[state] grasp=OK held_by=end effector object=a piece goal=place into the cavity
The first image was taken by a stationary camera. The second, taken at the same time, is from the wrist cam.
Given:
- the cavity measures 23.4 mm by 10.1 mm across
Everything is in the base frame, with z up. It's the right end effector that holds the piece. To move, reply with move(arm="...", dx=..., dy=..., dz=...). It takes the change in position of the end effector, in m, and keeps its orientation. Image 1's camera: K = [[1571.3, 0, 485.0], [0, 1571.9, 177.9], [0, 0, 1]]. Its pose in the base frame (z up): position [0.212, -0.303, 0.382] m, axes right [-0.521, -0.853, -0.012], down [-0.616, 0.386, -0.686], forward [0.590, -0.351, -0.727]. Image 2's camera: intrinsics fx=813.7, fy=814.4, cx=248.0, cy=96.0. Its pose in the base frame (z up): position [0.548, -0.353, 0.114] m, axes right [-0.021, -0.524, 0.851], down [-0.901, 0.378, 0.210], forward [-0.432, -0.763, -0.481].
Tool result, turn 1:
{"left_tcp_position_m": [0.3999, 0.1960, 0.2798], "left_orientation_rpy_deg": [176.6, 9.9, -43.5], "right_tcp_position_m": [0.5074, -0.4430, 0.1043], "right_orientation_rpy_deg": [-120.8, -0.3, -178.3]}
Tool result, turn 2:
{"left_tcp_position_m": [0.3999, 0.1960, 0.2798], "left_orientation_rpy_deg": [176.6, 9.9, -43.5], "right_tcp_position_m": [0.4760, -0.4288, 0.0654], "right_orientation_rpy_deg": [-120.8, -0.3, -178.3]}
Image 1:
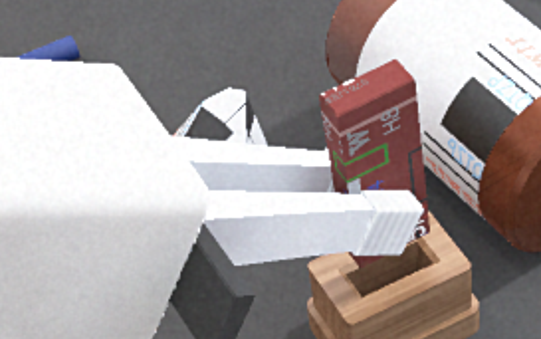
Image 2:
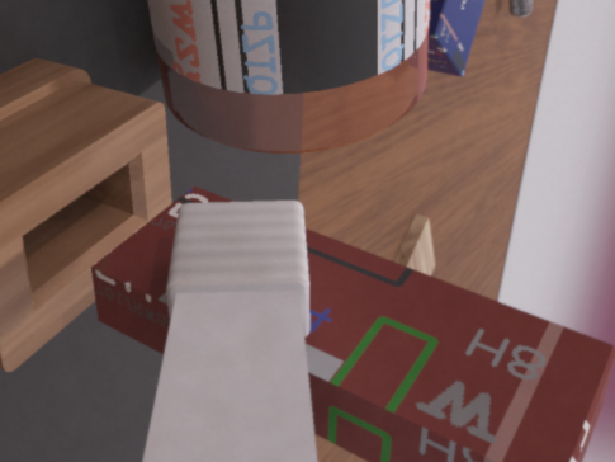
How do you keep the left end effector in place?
move(arm="left", dx=0.0000, dy=0.0000, dz=0.0000)
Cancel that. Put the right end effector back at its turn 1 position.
move(arm="right", dx=0.0314, dy=-0.0142, dz=0.0389)
